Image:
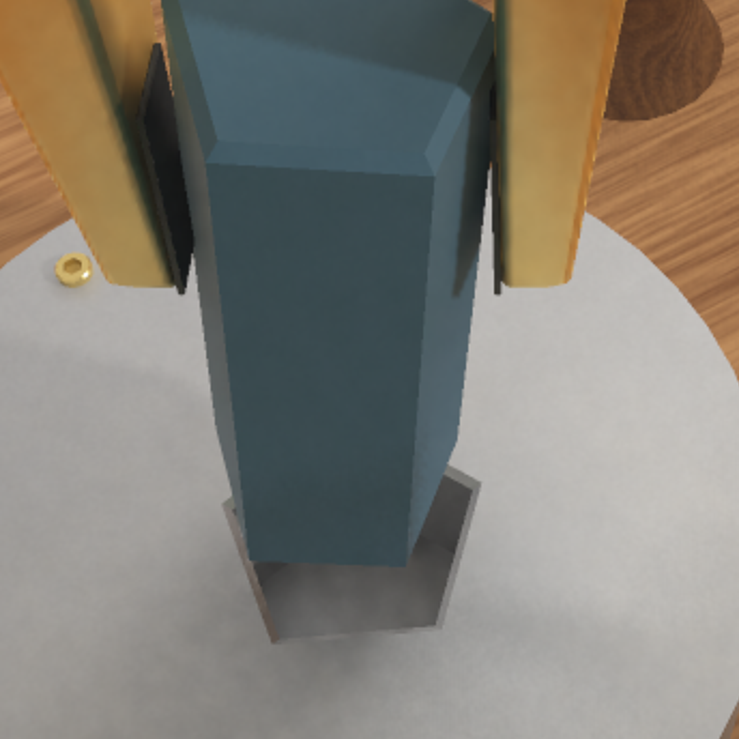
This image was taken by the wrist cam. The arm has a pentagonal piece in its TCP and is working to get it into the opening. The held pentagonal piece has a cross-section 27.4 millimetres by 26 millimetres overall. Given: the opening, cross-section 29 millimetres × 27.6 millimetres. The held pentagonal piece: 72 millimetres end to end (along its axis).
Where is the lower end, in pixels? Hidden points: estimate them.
[334, 473]

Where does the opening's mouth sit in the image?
[353, 531]

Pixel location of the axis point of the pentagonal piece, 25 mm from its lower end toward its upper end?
[333, 357]

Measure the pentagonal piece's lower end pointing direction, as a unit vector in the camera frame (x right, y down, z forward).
[-0.10, 0.55, 0.83]

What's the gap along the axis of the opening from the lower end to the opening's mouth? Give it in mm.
12 mm

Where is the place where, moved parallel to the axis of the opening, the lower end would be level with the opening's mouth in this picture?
[345, 520]

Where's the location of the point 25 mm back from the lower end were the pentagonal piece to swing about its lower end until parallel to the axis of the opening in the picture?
[309, 359]

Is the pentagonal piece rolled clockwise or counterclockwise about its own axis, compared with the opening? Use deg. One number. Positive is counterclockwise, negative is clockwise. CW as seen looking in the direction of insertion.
-5

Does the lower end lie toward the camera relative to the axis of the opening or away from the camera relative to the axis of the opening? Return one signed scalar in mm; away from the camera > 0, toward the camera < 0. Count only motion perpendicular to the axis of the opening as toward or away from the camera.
+2

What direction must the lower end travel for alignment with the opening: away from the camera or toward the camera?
Toward

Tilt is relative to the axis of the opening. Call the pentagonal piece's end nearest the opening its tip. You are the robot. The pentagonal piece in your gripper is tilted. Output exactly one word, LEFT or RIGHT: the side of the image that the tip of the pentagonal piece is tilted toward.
LEFT

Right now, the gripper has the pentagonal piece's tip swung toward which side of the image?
Left
